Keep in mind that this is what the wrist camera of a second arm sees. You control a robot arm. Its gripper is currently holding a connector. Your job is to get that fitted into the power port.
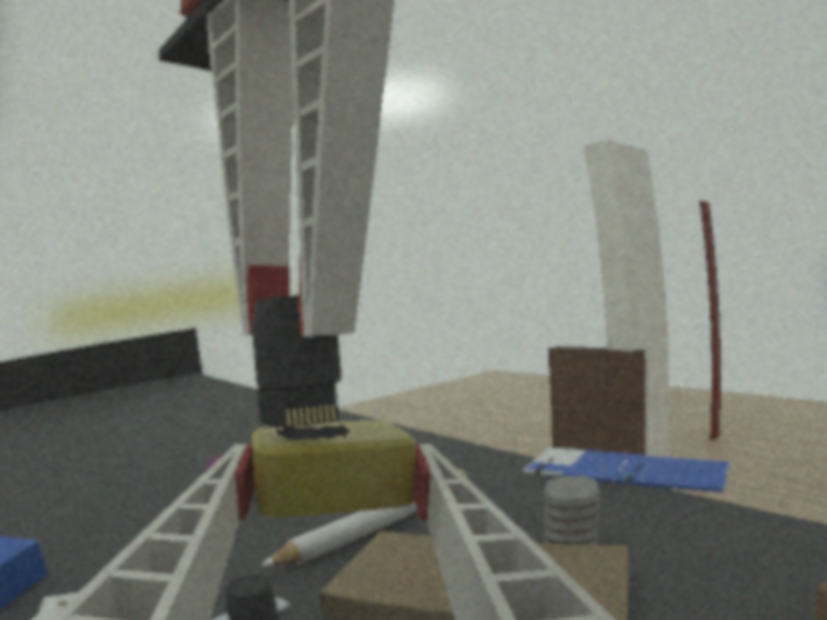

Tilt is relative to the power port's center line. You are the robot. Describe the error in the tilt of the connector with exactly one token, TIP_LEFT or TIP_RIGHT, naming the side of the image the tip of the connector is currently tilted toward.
TIP_RIGHT
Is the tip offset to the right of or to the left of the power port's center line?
left
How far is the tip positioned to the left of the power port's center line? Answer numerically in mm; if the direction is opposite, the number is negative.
2.6
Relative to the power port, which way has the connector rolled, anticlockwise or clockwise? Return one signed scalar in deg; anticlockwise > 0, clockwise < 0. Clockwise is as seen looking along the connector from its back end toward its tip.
11
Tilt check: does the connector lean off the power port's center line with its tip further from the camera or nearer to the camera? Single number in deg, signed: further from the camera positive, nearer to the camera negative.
-3
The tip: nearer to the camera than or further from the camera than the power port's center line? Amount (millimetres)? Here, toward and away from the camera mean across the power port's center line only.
Hard to tell from this view: somewhere between 9.0 mm nearer and 2.0 mm further. I'd look again from closer, or from another side.
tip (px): (302, 422)
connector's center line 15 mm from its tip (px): (297, 358)
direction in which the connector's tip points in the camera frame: [0.09, 0.99, 0.06]
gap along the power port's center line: 3.2 mm
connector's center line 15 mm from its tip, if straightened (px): (300, 358)
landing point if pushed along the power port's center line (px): (303, 435)
